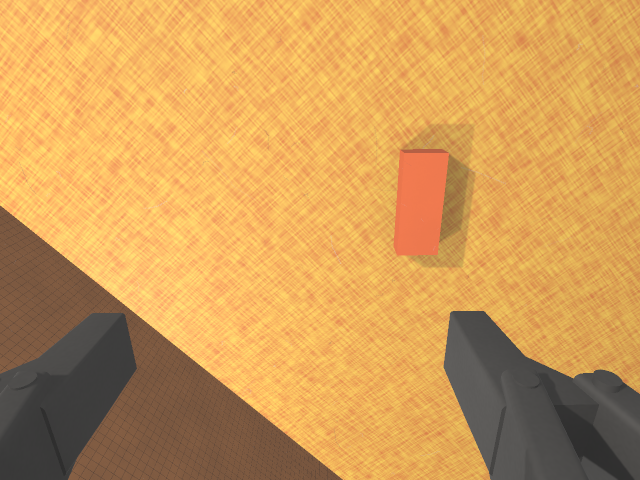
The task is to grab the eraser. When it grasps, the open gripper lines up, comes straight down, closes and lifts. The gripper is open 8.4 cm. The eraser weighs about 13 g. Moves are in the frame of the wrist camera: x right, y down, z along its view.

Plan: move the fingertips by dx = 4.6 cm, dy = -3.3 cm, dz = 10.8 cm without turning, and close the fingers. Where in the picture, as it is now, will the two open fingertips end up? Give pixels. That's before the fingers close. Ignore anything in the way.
[311, 228] and [467, 227]

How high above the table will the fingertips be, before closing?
1.7 cm

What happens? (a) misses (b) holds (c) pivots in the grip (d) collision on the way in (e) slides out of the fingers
a

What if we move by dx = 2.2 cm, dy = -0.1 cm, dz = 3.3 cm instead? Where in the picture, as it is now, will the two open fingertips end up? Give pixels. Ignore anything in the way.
[237, 314] and [479, 313]

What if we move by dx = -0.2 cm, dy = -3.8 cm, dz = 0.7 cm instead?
[136, 204] and [431, 201]

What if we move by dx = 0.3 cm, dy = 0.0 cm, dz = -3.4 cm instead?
[59, 389] and [522, 388]

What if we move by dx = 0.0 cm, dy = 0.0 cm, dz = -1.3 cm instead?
[104, 356] and [464, 355]
